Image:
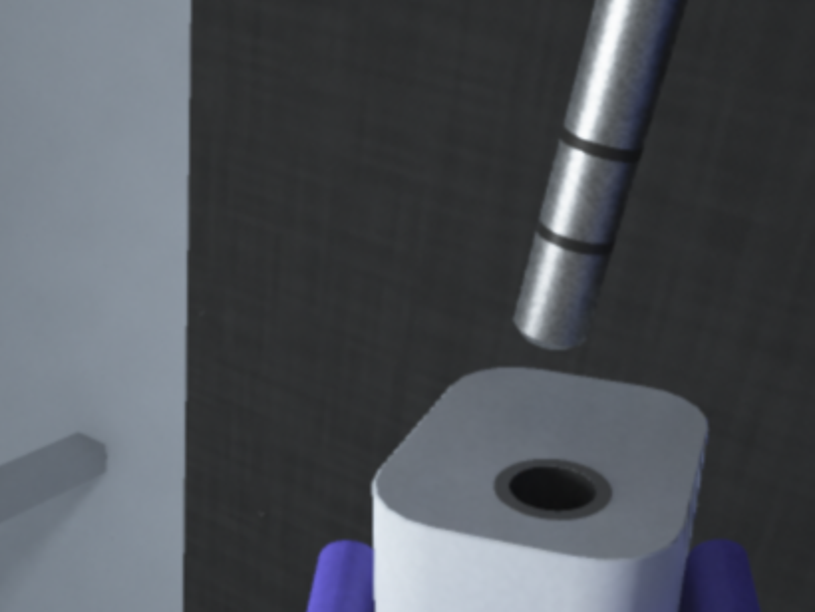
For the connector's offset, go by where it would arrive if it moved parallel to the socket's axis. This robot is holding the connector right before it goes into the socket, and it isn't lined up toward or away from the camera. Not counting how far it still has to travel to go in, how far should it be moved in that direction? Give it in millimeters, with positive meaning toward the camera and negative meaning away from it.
+10.3 mm

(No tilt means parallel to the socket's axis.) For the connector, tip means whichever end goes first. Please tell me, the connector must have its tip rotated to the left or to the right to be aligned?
To the right.

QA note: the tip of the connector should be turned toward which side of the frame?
Right

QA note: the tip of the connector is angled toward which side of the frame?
Left

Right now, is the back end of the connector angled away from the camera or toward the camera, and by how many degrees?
Toward the camera, 3 degrees

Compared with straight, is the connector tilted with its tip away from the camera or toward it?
It's tilted with its tip away from the camera.

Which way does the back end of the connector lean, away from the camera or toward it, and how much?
Toward the camera, 3 degrees.

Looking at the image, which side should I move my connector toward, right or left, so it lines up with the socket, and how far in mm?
Right, 1.4 mm
